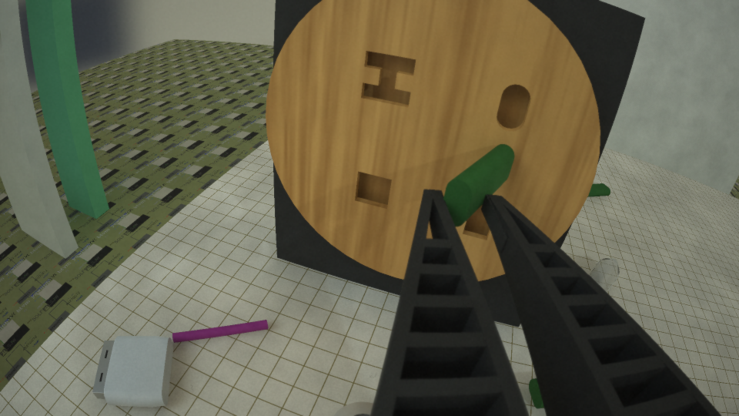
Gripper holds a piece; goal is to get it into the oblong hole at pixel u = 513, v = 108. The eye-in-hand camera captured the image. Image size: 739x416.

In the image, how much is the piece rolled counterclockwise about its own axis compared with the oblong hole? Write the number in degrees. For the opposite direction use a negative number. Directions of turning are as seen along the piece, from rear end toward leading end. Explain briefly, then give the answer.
Across its leading end, its midline runs from (491, 159) to (511, 168)
Matched to the oblong hole, that would run from (491, 159) to (511, 168)
So it's rolled about 0°
Final answer: 0
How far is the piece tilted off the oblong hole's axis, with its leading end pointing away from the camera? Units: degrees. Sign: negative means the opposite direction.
+7
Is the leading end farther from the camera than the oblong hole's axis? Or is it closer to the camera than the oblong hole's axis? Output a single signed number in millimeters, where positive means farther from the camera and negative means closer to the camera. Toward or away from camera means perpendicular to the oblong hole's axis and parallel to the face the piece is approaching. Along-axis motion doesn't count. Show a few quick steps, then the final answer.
Leading end at (501, 163), oblong hole at (513, 108)
Gap along the axis ≈ 2.5 mm
Pushed straight in, it lands at (501, 160)
Its miss has a component of 51.8 px farther from the camera
Scale that way ≈ 2.84 px/mm
Offset = 51.8 / 2.84 = 18.2 mm
Final answer: +18.2
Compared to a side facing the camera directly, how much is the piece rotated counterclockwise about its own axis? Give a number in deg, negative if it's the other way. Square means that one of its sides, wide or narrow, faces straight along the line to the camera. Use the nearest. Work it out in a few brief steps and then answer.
Across its leading end, its midline runs from (491, 159) to (511, 168)
Square to the camera, that would run from (493, 155) to (508, 172)
So it's rolled about 28° counterclockwise
Final answer: +28
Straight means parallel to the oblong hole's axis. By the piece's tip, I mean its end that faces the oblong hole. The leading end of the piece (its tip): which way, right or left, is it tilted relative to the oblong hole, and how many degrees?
Right, 19°
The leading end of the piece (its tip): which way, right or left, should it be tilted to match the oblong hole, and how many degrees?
Left, 19°
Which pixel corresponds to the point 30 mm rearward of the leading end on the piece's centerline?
(464, 196)
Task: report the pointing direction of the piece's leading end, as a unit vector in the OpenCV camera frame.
[0.61, -0.40, 0.69]
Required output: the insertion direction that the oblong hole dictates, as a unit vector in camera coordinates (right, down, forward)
[0.29, -0.53, 0.80]
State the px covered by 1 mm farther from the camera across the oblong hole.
3.0
